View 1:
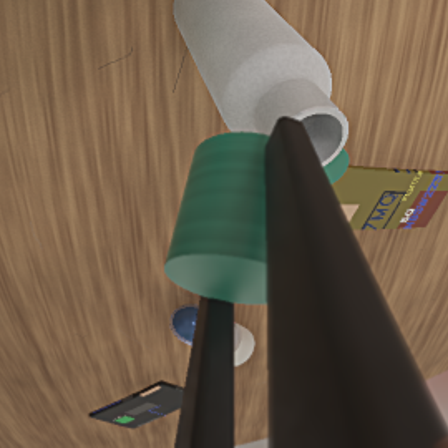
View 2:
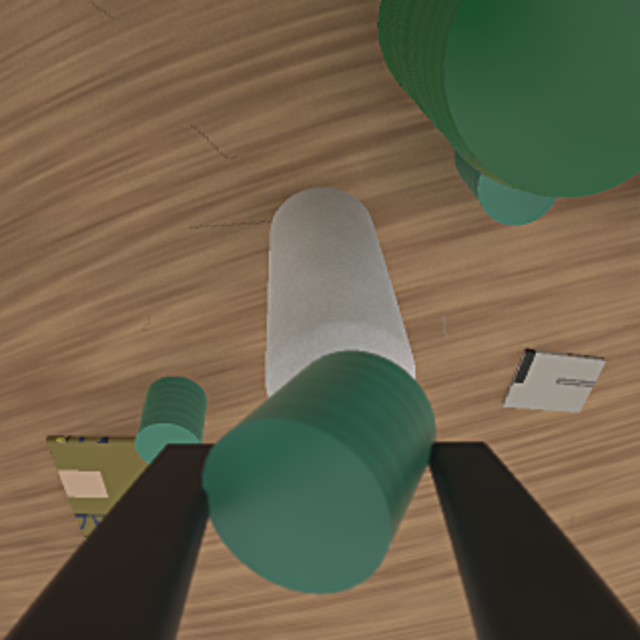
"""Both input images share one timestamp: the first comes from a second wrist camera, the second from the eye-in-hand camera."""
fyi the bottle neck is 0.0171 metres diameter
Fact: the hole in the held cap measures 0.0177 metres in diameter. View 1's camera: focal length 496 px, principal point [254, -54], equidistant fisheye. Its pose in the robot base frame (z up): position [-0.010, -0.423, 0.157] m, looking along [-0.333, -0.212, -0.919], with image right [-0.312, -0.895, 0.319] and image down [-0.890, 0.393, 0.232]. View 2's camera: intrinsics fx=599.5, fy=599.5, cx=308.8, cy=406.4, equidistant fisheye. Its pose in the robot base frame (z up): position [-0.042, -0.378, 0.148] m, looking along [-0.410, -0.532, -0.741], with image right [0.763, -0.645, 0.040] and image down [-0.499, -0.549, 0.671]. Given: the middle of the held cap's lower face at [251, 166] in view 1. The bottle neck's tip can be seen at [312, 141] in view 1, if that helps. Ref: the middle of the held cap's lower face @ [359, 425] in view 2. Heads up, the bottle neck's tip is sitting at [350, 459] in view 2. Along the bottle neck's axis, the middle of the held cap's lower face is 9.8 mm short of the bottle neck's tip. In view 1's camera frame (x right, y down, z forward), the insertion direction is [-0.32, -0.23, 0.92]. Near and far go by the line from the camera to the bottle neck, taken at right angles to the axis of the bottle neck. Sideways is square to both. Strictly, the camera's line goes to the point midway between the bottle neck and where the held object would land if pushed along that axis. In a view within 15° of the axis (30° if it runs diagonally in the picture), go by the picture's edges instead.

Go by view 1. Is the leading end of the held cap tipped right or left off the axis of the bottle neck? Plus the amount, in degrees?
30° right
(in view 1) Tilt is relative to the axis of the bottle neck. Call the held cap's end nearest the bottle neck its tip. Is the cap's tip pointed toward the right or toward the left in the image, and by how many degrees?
Toward the right, 30°
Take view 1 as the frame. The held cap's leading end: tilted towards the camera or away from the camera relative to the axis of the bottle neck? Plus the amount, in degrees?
4° towards
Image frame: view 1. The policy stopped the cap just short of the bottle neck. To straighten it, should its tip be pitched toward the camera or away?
Its tip should be pitched away from the camera.
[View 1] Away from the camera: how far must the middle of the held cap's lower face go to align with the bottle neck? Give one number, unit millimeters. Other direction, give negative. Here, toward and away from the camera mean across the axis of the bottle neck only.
12.3
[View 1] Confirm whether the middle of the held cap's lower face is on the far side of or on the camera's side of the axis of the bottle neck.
camera's side
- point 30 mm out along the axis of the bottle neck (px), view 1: [388, 239]
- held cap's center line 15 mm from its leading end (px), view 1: [239, 241]
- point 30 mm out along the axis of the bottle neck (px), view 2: [370, 626]
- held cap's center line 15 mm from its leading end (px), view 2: [317, 479]
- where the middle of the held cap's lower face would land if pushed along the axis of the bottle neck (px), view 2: [352, 377]
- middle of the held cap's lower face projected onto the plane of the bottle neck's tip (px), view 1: [235, 135]
